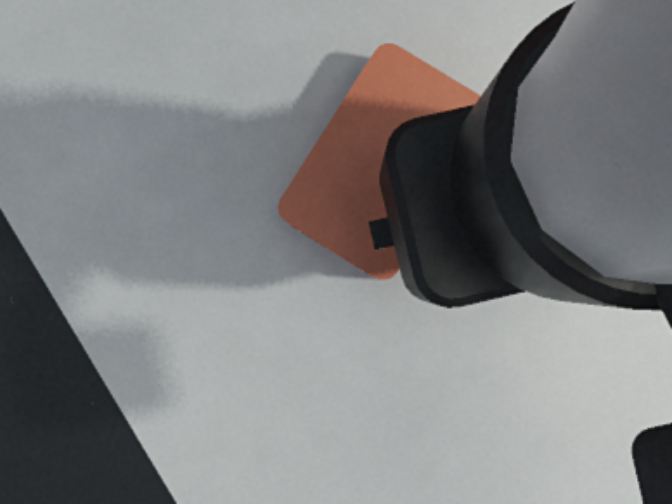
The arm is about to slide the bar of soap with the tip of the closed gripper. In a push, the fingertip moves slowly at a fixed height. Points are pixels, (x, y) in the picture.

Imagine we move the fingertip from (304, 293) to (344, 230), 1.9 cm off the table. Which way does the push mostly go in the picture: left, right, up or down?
up

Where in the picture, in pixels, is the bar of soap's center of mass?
(384, 163)

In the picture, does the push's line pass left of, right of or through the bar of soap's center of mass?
Through it

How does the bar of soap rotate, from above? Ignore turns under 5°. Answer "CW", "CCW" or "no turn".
no turn
